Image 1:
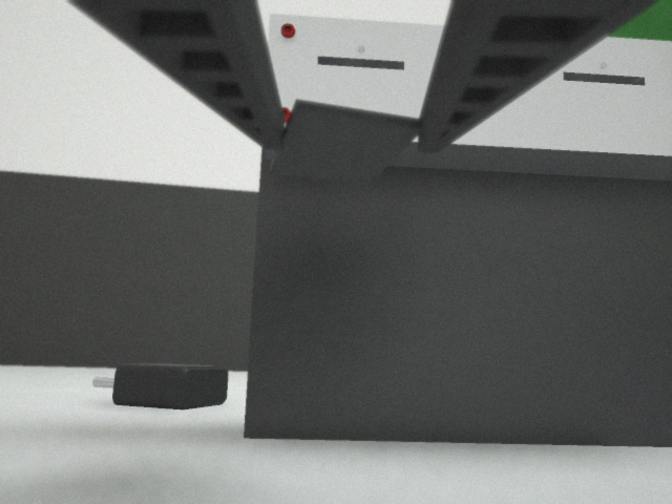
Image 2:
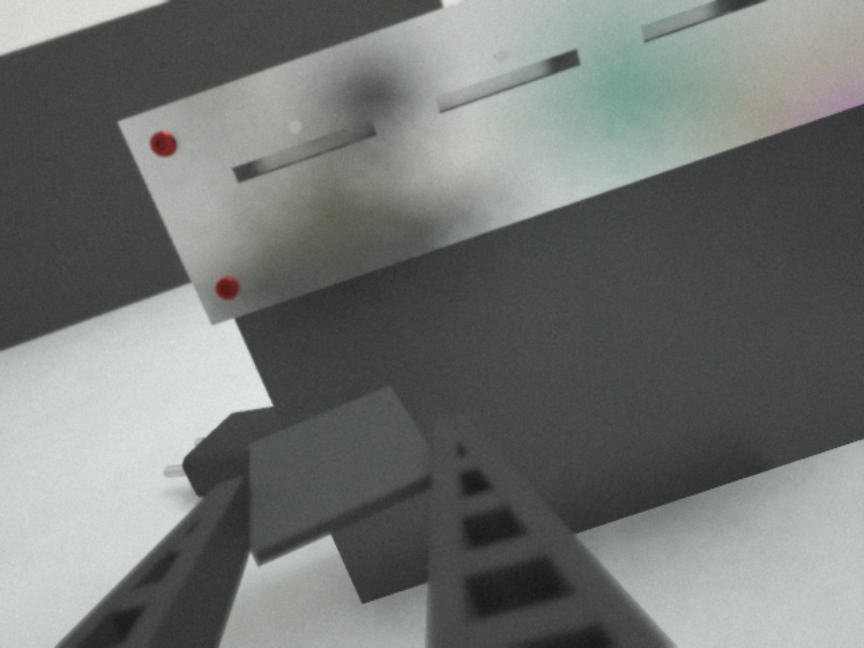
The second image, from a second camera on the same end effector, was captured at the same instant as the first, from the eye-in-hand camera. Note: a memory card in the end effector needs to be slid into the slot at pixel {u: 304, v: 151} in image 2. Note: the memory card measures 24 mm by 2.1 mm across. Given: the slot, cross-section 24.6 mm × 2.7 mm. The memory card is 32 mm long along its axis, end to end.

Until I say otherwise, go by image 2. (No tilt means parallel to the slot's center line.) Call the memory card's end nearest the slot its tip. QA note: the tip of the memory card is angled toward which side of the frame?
Left
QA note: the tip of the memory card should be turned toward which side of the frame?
Right
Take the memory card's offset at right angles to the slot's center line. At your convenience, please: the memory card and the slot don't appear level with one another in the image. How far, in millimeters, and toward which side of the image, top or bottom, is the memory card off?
Toward the bottom, 41 mm
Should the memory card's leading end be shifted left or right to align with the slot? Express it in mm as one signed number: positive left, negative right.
2
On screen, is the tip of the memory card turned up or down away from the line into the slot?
down
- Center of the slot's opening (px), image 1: (361, 63)
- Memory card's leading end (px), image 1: (320, 174)
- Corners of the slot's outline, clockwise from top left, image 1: (317, 55), (404, 61), (404, 70), (317, 64)
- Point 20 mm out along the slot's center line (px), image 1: (370, 18)
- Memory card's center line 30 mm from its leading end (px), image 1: (358, 119)
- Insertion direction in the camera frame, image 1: [-0.07, 0.20, 0.98]
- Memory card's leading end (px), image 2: (323, 419)
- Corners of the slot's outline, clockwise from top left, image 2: (231, 167), (371, 119), (377, 135), (238, 183)
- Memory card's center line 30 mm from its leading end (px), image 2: (350, 508)
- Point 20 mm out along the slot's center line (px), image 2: (290, 160)
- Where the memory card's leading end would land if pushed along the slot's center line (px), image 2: (329, 380)
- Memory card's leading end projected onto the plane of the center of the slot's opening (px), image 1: (318, 195)
